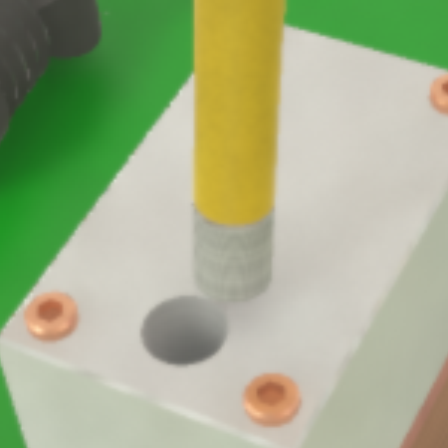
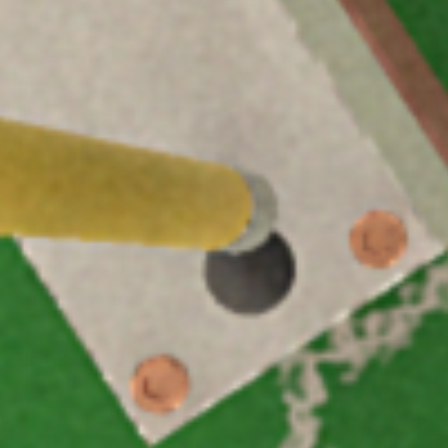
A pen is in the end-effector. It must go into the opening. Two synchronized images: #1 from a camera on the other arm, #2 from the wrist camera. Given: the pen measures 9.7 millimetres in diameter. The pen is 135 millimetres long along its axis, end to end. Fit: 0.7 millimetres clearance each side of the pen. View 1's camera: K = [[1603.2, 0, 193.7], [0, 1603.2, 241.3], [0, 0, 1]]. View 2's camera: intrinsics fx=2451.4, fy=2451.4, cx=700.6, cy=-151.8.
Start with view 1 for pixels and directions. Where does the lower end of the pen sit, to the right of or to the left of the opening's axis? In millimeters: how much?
6.7 mm right

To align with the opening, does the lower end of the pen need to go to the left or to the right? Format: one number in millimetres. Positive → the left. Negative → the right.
+6.7

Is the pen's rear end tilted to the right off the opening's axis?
yes

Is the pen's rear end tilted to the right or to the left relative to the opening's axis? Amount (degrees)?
6° right

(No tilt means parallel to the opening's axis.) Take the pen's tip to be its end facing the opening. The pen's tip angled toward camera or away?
toward

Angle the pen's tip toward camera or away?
away

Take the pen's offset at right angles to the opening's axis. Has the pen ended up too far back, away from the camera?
Yes
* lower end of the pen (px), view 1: (232, 280)
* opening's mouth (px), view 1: (184, 330)
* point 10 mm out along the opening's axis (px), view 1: (176, 278)
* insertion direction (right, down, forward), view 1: [0.10, 0.66, 0.75]
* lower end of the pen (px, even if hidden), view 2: (239, 210)
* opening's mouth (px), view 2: (249, 269)
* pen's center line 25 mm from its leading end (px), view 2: (182, 202)
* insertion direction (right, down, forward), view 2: [0.01, 0.04, 1.00]
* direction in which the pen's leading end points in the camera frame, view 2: [0.06, 0.18, 0.98]
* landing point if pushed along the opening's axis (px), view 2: (246, 206)
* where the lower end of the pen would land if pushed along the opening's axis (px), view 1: (234, 302)

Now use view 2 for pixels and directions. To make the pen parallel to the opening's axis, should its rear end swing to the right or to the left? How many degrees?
3° right

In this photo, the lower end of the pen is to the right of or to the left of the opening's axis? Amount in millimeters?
0.4 mm left

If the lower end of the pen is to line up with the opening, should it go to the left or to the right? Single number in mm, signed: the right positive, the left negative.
+0.4

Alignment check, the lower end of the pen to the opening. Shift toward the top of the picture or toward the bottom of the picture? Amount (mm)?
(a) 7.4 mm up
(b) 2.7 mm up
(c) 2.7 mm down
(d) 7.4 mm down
d

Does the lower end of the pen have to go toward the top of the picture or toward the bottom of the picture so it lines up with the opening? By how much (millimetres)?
7.4 mm down
